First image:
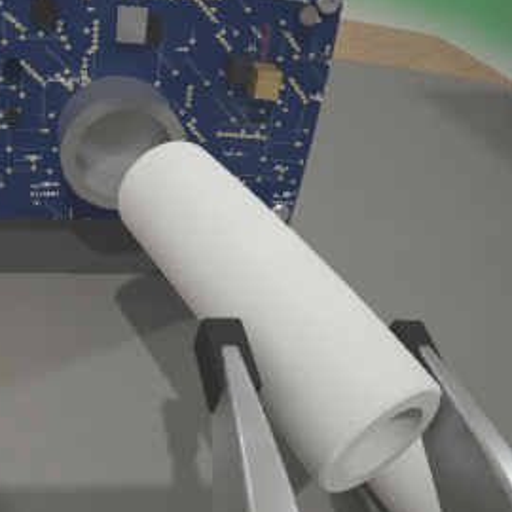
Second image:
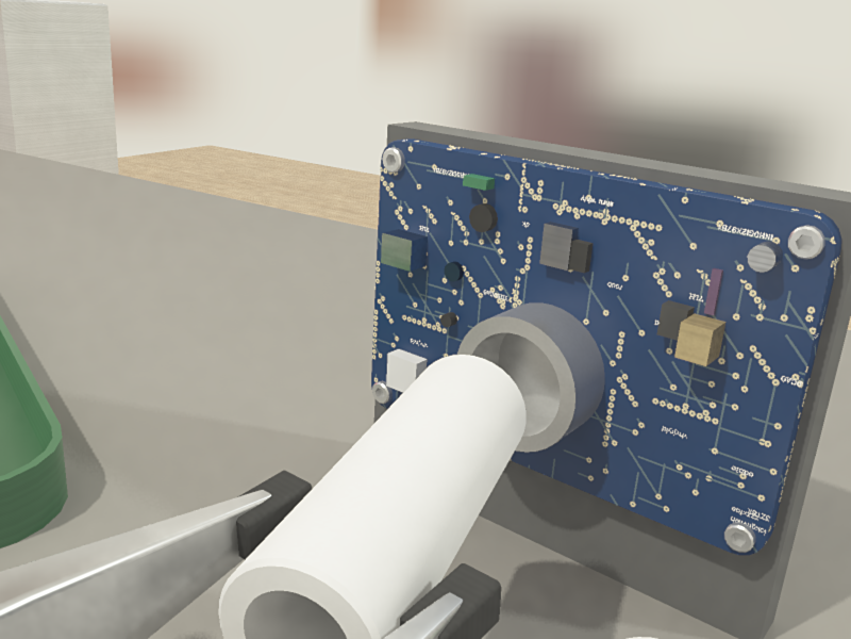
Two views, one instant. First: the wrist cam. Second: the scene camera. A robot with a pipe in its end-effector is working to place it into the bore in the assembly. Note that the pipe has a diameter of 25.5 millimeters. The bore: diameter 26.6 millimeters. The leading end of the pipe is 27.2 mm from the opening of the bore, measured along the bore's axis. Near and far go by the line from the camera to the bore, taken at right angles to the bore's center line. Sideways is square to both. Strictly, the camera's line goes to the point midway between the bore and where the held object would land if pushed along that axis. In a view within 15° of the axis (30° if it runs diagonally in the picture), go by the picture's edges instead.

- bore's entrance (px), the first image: (125, 155)
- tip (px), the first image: (167, 190)
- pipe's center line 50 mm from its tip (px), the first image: (295, 333)
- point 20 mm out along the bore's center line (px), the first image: (137, 192)
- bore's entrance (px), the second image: (512, 385)
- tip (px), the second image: (468, 410)
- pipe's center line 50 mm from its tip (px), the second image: (375, 535)
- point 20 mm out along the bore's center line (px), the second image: (465, 411)
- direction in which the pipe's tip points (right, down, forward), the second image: [0.35, -0.32, 0.88]
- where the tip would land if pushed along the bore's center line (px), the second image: (533, 374)
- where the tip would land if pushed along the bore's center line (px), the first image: (147, 140)
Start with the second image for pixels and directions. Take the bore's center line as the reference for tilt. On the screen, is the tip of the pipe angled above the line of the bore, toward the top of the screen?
Yes
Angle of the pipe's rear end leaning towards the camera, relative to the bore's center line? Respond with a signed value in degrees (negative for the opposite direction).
+13
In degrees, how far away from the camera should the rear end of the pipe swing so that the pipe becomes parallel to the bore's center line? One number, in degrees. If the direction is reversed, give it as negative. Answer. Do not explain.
+13
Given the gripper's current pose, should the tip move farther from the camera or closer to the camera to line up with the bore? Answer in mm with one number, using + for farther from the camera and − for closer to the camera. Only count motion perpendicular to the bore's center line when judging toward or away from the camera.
+7.3
